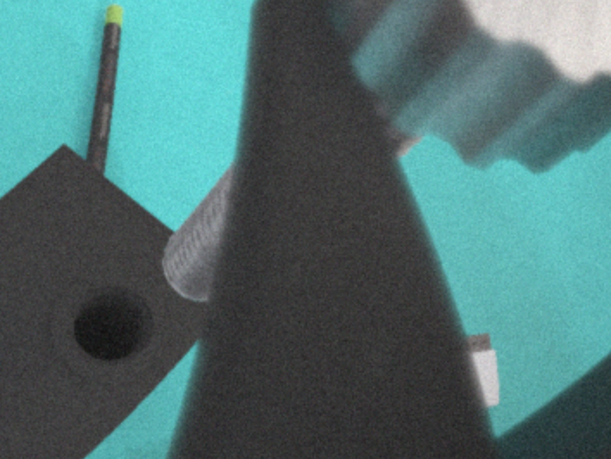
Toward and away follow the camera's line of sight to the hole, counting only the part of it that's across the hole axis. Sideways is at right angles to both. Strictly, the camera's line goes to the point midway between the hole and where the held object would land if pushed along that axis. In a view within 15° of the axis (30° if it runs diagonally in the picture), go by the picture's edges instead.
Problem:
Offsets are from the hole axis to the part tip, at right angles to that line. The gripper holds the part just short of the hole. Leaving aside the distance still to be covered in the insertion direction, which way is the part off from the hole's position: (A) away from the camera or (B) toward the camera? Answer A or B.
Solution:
A

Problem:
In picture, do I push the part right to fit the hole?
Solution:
No

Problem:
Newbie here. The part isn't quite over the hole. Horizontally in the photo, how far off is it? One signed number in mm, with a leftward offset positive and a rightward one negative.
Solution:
-10.0 mm

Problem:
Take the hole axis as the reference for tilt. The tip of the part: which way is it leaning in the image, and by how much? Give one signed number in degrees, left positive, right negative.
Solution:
4°

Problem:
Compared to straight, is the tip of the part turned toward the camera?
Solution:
No
